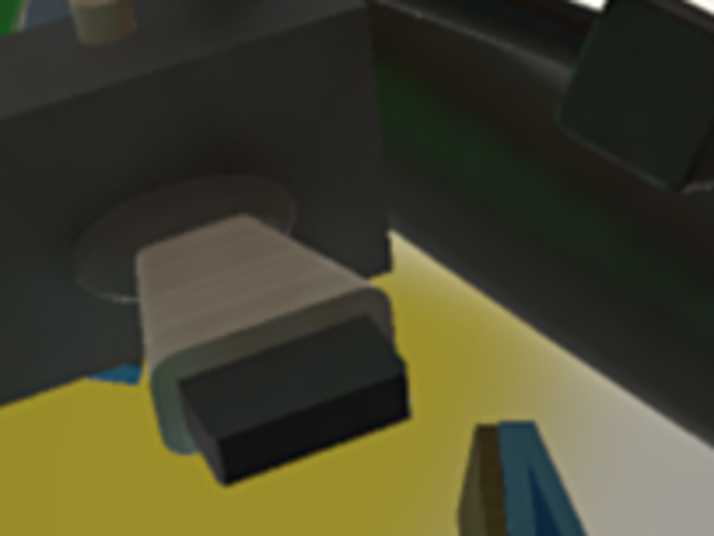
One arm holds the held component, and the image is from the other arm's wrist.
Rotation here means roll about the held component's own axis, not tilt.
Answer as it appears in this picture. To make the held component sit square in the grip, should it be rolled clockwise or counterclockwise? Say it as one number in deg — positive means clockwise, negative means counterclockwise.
28
